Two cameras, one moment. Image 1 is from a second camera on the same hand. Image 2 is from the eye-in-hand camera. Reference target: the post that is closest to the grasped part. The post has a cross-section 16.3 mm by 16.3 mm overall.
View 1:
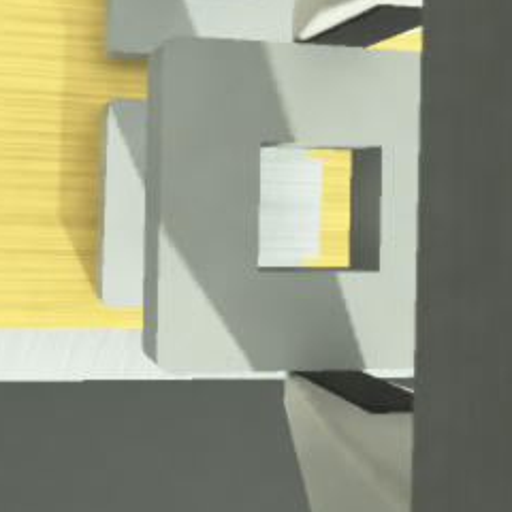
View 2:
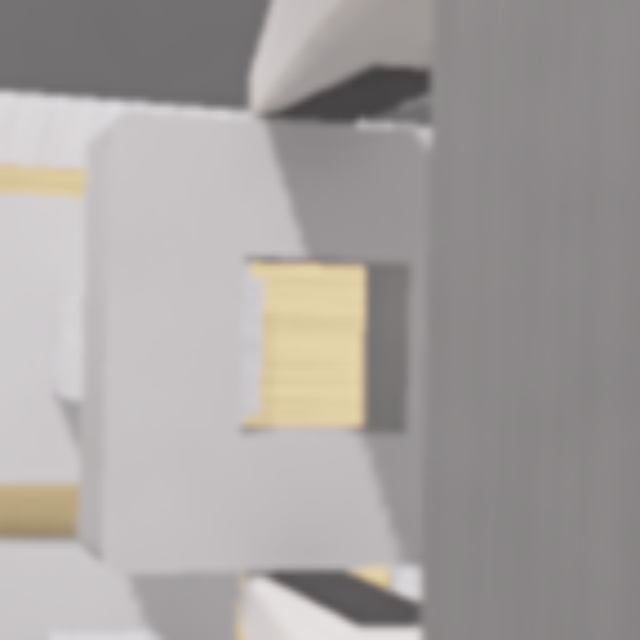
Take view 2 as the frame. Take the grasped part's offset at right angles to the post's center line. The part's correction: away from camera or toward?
Toward the camera.
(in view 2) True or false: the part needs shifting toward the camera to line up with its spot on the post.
True
